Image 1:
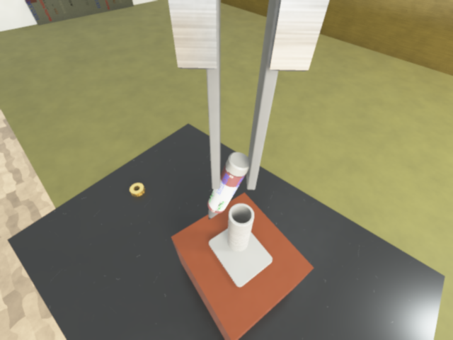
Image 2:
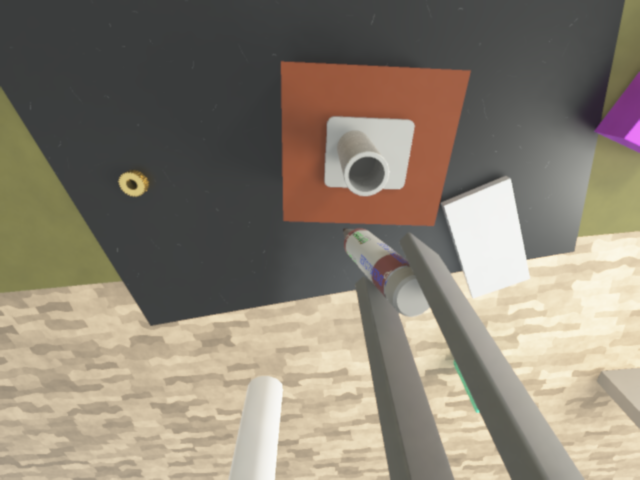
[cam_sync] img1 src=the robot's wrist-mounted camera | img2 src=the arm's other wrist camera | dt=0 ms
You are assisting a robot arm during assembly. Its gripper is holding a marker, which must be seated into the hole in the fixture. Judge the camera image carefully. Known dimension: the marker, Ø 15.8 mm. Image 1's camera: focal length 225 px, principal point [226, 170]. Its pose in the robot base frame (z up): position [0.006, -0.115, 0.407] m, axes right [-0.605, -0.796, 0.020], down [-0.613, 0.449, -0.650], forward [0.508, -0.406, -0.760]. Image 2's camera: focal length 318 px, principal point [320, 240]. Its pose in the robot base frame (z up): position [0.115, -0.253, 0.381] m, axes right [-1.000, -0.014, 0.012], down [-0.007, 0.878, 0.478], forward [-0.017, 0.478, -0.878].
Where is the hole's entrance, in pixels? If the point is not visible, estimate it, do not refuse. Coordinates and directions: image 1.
[241, 214]

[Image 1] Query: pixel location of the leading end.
[209, 218]

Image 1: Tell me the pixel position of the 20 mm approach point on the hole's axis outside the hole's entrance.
[243, 203]

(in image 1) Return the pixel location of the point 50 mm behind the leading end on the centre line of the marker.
[223, 191]

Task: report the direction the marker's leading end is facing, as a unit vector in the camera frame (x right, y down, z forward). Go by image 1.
[-0.29, 0.60, 0.74]

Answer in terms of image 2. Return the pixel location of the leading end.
[344, 229]

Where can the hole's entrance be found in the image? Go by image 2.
[366, 174]

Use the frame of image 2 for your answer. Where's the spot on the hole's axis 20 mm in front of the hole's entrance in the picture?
[372, 186]

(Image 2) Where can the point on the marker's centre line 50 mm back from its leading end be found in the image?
[374, 258]

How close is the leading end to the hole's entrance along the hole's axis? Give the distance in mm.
7.3 mm

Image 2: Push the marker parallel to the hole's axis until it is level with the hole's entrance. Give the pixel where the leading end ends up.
[343, 224]

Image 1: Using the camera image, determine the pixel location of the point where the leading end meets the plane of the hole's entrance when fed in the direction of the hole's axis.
[209, 222]

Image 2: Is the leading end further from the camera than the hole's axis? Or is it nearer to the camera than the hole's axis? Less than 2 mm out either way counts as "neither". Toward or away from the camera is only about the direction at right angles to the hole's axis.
further

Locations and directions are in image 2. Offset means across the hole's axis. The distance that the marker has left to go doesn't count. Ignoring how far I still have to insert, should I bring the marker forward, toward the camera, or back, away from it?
I should bring it forward.

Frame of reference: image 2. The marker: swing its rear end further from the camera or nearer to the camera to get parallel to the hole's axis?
further

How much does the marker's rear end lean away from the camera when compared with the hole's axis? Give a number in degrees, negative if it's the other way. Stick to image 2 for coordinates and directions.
-8

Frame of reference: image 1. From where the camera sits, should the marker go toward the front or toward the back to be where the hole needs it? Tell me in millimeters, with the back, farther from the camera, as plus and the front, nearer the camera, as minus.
+10.7 mm

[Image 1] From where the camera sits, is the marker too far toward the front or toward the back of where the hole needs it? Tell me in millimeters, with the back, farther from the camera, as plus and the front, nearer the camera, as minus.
-10.7 mm

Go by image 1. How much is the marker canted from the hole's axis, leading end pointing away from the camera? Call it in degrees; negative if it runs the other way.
1
